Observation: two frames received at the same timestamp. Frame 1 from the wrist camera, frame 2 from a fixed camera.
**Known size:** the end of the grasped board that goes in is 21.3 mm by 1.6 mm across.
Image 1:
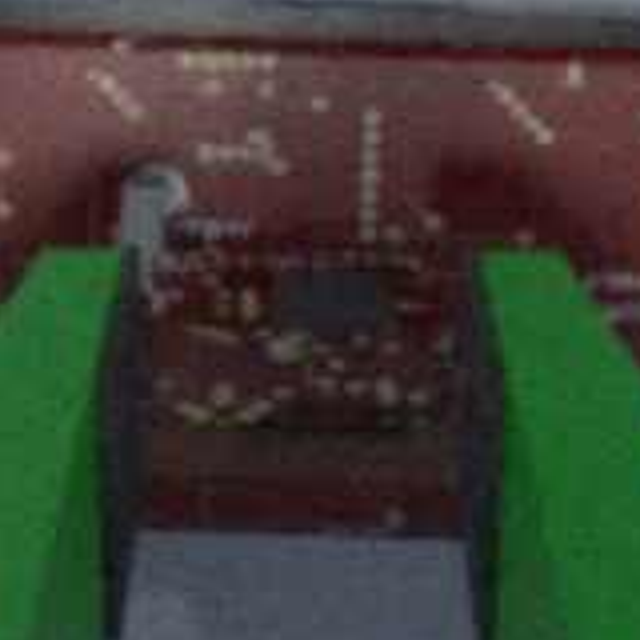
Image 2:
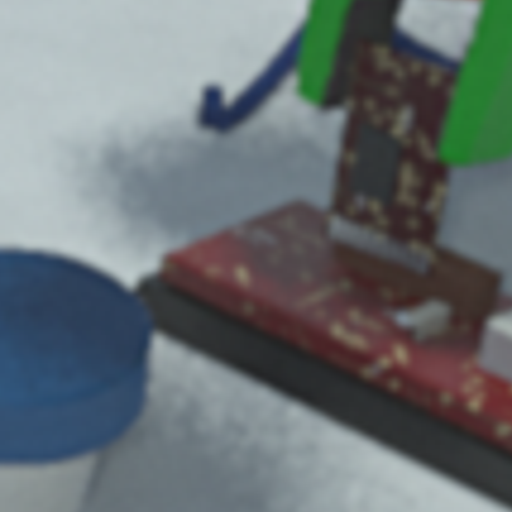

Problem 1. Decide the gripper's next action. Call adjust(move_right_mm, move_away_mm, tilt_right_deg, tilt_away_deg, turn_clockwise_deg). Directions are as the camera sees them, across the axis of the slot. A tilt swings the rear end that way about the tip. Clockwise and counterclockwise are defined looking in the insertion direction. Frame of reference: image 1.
adjust(-0.4, 14.1, -2, 0, 1)
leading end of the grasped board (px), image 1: (286, 262)
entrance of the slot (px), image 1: (275, 420)
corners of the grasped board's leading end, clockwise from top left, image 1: (153, 252), (420, 252), (419, 271), (153, 272)
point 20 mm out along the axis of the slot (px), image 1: (271, 510)
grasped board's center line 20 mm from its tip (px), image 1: (295, 334)
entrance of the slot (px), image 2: (420, 247)
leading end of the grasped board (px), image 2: (377, 254)
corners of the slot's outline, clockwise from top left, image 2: (367, 225), (373, 223), (474, 269), (469, 272)
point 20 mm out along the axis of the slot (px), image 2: (443, 145)
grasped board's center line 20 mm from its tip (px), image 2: (396, 148)
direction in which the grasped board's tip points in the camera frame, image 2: [-0.12, 0.93, 0.36]
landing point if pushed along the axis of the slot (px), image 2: (374, 266)
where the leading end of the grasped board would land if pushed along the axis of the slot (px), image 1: (286, 255)
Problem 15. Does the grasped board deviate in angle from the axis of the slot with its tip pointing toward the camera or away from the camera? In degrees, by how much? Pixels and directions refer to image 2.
1 degree toward
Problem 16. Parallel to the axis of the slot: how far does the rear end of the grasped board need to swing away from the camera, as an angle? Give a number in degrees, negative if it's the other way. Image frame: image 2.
-1
